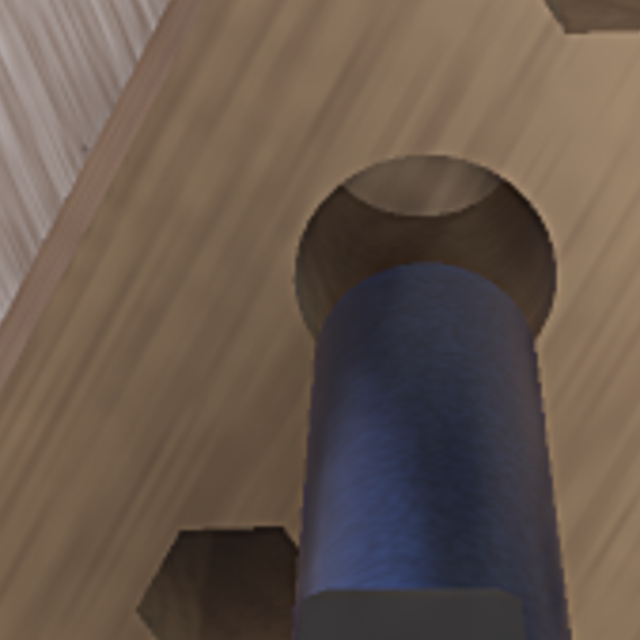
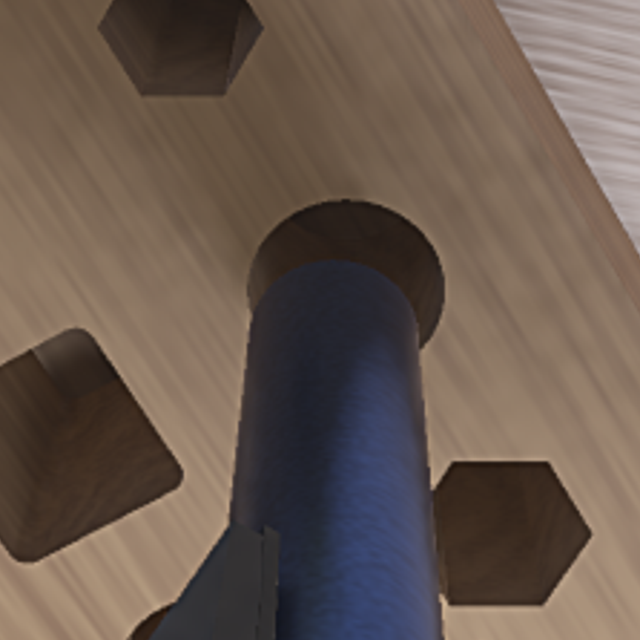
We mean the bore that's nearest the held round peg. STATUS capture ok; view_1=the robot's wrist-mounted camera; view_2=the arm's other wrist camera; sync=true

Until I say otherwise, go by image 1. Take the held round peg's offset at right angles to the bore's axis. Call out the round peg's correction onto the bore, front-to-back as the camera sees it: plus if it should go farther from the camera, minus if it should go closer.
-1.6 mm
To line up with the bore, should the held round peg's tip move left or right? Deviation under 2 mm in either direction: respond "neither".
neither
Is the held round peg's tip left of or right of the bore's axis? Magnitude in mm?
left, 0.2 mm
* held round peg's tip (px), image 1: (425,366)
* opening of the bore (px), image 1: (425,277)
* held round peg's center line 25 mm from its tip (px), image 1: (429,534)
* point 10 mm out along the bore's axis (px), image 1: (426,330)
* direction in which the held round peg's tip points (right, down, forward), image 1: [-0.01, -0.28, 0.96]
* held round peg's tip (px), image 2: (333,338)
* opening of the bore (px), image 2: (346,291)
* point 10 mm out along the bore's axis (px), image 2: (346,334)
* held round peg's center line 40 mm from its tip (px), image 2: (330,567)
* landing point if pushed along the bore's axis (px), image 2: (334,283)
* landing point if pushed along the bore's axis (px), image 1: (423,295)
